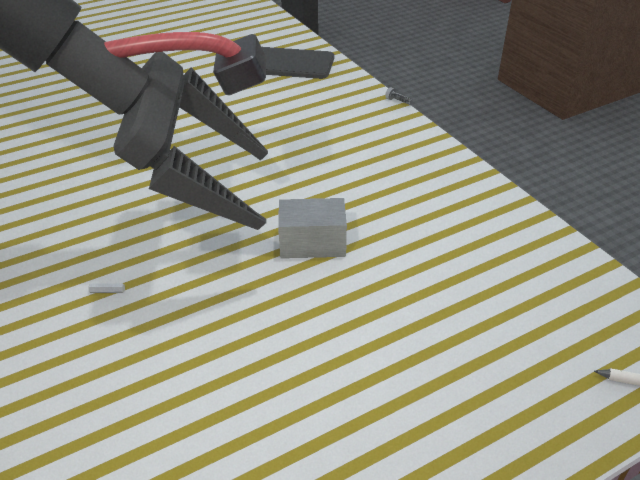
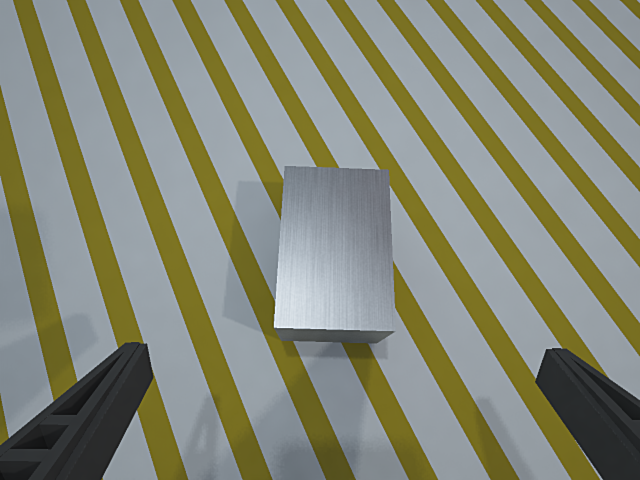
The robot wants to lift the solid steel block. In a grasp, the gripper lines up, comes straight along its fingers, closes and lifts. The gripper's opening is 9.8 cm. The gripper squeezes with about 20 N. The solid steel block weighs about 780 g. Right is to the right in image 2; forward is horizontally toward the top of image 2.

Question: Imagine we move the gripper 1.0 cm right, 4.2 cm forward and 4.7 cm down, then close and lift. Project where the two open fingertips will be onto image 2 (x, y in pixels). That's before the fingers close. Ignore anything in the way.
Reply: (236, 258) and (478, 263)

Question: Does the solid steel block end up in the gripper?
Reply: Yes

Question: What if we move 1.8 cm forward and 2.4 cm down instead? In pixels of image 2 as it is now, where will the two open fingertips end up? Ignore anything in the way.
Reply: (188, 306) and (487, 310)

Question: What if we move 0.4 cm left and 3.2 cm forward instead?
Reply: (155, 241) and (504, 248)
